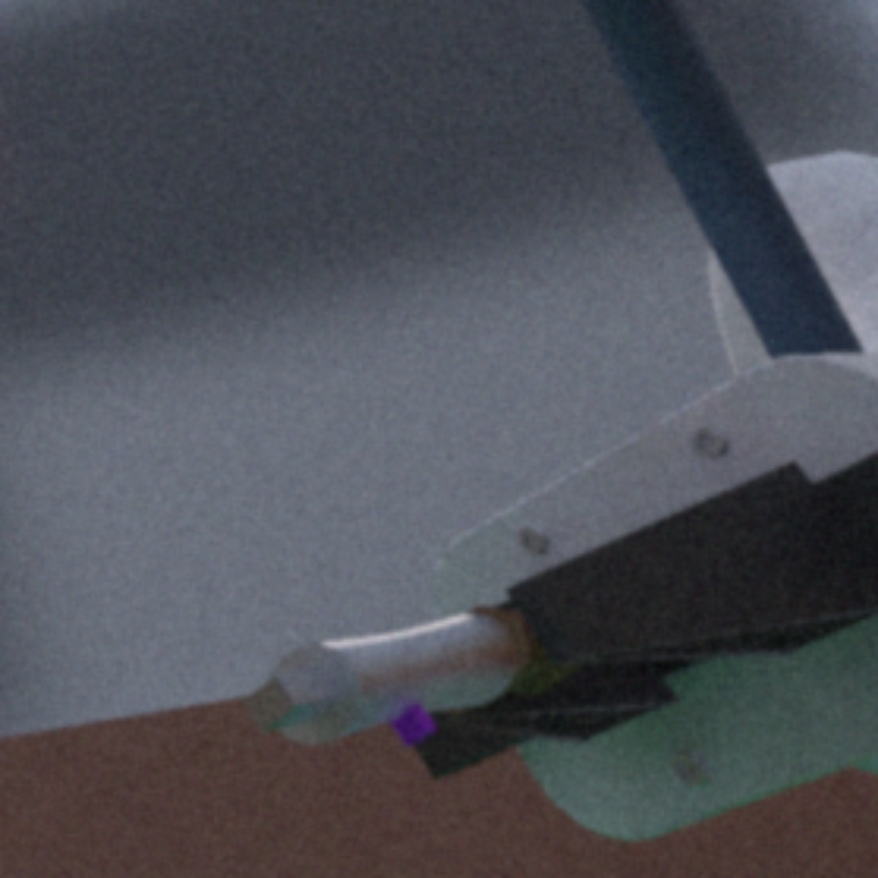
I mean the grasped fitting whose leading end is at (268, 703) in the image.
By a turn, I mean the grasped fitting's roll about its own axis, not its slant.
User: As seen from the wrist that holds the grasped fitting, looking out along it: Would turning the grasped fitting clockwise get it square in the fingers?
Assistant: no
